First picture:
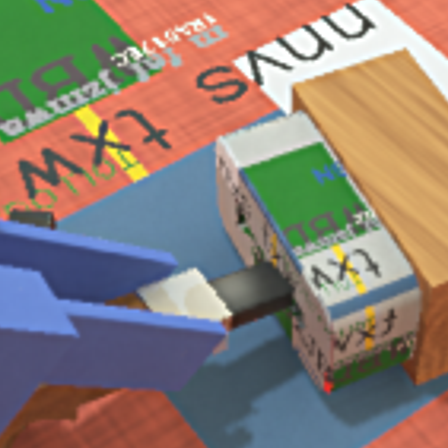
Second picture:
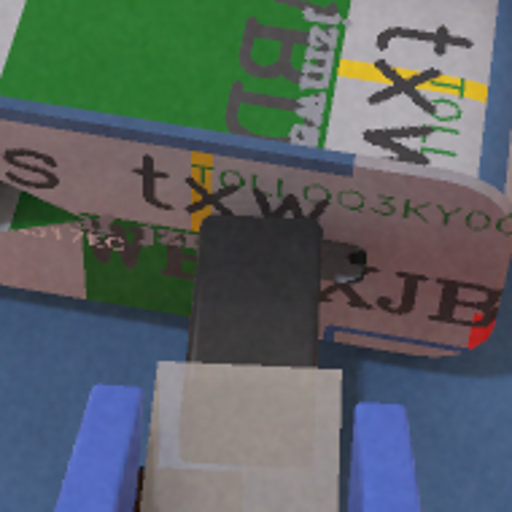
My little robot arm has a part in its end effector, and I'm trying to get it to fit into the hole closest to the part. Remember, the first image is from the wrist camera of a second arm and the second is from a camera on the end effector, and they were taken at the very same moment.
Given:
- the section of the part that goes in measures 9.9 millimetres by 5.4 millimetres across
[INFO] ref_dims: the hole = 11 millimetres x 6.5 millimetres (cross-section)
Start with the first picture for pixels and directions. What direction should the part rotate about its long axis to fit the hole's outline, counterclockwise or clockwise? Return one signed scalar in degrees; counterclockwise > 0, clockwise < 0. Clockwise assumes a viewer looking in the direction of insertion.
-2

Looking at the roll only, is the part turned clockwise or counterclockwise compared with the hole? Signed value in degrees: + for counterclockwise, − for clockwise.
2

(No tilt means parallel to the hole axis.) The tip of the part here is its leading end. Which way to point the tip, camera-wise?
Toward the camera.

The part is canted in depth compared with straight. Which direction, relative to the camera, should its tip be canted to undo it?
Toward the camera

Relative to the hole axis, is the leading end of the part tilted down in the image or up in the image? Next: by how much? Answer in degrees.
0°

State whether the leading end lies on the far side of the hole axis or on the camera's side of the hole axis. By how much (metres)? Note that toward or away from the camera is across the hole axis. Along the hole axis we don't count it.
0.0013 m to the camera's side

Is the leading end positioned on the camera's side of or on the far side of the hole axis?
Camera's side
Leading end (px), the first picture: (280, 283)
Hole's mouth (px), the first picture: (291, 303)
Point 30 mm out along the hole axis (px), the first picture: (151, 357)
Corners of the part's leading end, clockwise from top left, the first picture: (269, 258), (295, 289), (291, 307), (266, 276)
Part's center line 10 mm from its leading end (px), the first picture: (237, 298)
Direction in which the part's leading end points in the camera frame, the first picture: [0.81, -0.28, 0.52]
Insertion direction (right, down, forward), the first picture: [0.89, -0.32, 0.33]
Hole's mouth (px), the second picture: (300, 255)
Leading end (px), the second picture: (261, 238)
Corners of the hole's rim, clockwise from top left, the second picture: (235, 224), (368, 246), (362, 286), (234, 264)
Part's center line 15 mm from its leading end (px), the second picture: (250, 396)
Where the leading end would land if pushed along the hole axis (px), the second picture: (263, 226)
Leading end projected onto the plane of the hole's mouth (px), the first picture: (285, 281)
